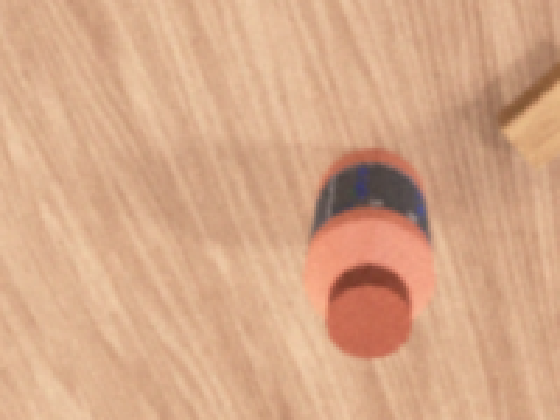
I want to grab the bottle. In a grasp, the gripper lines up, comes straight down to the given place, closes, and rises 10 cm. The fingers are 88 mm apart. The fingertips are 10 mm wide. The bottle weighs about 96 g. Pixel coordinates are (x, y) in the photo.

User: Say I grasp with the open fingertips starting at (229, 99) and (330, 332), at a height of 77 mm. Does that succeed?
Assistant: No.
